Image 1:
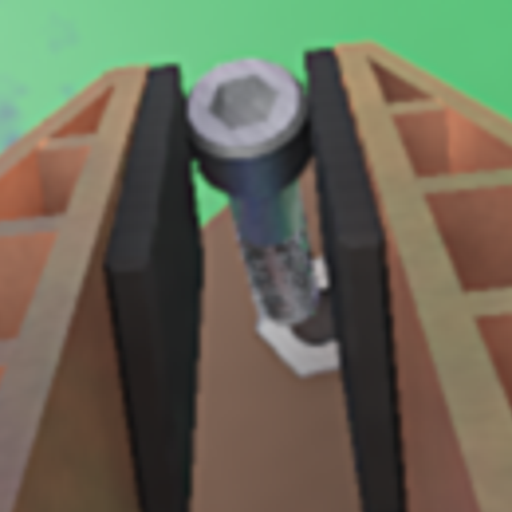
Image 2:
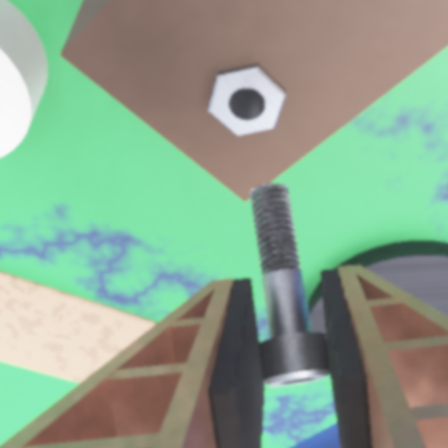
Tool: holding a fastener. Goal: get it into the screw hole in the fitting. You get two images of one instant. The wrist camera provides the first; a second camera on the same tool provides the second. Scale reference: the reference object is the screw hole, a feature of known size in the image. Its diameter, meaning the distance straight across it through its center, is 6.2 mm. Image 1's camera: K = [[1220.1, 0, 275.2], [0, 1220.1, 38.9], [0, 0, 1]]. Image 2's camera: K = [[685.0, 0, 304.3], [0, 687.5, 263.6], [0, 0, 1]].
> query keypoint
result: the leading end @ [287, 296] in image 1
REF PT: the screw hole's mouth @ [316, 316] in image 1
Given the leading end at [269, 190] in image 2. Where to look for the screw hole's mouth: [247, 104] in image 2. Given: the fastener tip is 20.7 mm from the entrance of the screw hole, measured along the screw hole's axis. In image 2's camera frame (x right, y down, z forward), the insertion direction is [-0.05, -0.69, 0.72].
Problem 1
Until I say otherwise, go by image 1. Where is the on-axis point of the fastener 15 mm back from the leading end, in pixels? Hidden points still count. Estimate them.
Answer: [265, 201]

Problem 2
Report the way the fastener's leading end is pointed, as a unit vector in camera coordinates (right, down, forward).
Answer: [0.12, 0.67, 0.73]

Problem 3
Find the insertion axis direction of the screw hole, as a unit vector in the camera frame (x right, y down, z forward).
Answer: [0.00, 0.22, 0.98]

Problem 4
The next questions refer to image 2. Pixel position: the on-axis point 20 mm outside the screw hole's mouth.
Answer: [246, 178]

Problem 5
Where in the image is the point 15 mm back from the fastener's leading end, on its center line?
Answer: [284, 289]

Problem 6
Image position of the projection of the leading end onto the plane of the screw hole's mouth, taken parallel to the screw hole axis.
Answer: [267, 113]

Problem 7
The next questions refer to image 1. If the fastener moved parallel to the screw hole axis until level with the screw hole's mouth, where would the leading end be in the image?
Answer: [285, 299]

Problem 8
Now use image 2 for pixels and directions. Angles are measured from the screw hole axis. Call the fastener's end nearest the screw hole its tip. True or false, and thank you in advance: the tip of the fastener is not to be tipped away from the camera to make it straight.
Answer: False

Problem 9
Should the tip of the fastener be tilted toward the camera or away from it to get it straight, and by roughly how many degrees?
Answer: Away from the camera, 30°

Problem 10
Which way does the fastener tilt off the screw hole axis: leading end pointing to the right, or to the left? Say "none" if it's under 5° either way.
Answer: left

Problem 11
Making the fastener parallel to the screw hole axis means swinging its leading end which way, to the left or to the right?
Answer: right

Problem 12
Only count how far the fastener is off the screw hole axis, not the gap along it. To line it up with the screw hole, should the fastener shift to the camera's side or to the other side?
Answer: the camera's side

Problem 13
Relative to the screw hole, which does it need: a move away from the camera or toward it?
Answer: toward
